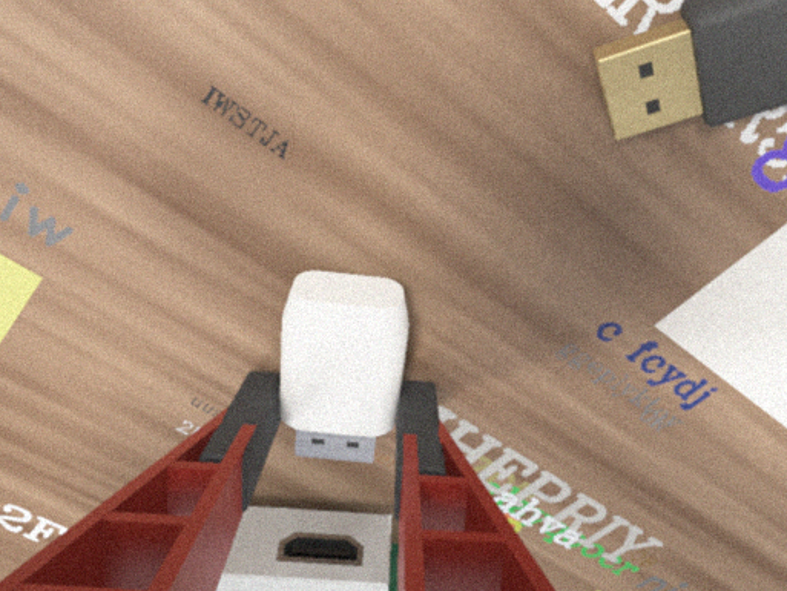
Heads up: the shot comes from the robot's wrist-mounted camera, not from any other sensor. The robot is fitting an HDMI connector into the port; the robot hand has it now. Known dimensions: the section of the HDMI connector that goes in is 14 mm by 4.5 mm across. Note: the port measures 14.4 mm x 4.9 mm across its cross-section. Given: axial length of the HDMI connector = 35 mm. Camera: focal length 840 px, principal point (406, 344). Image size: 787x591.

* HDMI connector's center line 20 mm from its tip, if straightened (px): (337, 369)
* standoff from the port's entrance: 23.5 mm
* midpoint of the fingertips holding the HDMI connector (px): (341, 398)
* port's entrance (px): (321, 548)
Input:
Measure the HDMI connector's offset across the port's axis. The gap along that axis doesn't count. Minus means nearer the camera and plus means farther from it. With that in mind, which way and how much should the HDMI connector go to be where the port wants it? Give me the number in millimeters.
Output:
-3.9 mm
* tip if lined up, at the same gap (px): (322, 467)
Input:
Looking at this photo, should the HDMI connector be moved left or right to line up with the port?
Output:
It should be moved left.
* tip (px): (335, 451)
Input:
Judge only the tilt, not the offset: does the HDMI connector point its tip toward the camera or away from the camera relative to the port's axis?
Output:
toward
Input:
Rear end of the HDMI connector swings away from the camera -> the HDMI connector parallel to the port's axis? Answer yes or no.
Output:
no
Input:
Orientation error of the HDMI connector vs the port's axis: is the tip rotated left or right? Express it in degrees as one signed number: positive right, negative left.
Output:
-2.4
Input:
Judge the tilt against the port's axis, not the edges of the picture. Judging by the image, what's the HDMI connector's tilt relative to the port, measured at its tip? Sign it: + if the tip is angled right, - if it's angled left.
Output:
-2.4°
